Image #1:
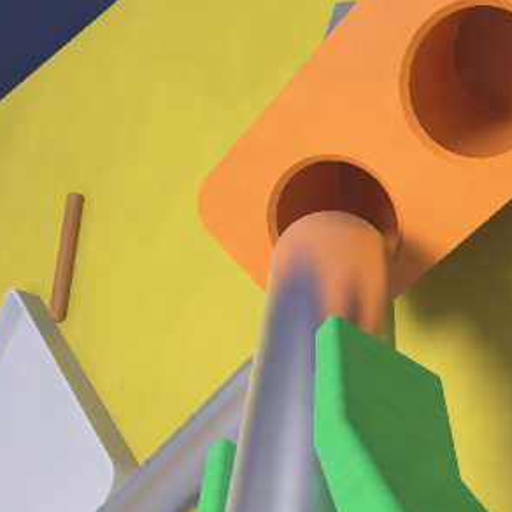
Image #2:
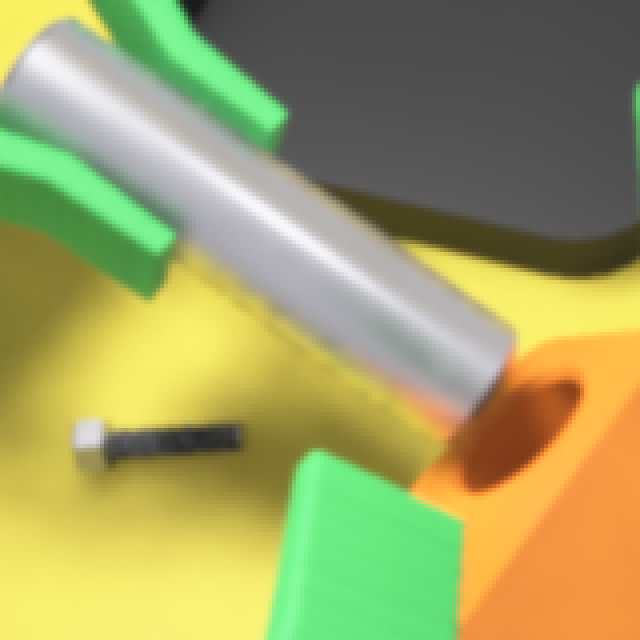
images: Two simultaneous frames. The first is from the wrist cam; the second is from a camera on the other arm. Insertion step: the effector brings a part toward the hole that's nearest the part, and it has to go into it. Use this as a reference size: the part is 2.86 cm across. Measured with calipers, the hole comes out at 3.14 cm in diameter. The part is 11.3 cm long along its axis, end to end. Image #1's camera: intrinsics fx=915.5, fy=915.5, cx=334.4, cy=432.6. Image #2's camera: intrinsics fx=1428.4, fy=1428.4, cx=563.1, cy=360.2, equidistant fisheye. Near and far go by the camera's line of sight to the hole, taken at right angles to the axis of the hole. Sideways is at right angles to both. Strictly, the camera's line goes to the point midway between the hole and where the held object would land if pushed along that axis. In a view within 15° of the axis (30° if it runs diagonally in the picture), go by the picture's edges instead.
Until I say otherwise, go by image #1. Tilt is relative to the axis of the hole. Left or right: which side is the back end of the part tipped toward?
Right

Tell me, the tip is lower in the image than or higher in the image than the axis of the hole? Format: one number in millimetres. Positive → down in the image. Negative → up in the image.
+6.4

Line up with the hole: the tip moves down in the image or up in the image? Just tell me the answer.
Up

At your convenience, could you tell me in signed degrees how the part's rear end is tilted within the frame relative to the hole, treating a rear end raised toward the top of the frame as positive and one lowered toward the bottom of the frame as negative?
-6°
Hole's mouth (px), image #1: (333, 227)
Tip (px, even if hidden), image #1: (332, 264)
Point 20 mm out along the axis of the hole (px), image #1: (306, 253)
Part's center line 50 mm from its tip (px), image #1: (324, 380)
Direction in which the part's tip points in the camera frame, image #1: [0.03, -0.60, 0.80]
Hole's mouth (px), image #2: (516, 429)
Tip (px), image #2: (484, 391)
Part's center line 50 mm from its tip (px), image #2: (279, 249)
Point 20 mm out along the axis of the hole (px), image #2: (451, 360)
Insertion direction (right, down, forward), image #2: [0.62, 0.69, 0.38]
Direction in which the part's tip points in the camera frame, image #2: [0.80, 0.57, 0.18]
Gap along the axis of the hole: 8.0 mm
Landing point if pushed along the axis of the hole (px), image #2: (509, 418)
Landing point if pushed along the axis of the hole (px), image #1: (342, 253)
